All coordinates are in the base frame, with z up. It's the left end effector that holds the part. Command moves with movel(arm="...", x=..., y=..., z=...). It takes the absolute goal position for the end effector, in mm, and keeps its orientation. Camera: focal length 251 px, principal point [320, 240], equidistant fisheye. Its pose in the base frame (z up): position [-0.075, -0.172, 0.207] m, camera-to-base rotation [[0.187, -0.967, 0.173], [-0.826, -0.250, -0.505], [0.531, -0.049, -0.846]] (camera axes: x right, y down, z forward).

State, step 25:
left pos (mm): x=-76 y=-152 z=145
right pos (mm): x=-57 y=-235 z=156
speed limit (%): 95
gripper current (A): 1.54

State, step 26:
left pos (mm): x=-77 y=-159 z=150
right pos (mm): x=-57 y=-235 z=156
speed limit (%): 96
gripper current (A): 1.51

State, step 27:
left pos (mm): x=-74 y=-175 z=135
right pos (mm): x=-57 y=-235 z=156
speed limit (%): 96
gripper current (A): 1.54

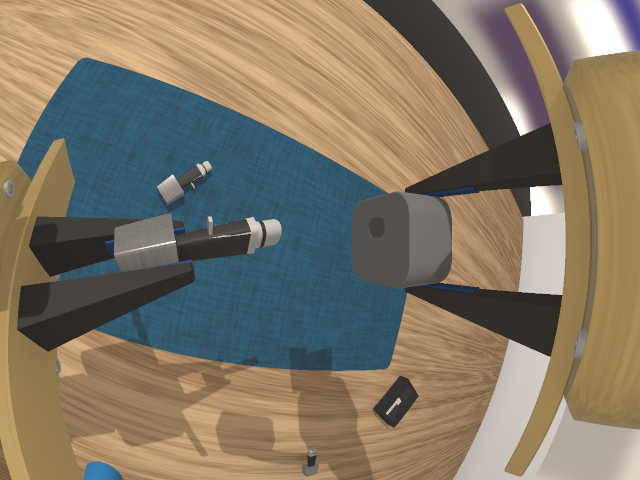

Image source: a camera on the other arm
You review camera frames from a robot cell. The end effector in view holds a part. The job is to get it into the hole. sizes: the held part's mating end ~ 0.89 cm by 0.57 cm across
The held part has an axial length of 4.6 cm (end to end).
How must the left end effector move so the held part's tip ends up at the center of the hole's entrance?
movel(arm="left", x=-67, y=-199, z=153)
